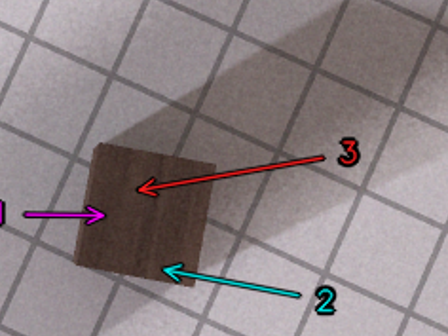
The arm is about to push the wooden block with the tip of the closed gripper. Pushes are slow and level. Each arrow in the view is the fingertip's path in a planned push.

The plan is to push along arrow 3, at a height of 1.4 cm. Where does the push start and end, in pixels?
From (322, 158) to (139, 190)

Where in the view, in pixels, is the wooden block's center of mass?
(141, 215)

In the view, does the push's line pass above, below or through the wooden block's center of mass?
Above it

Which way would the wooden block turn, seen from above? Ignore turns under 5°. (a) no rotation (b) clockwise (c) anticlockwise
c
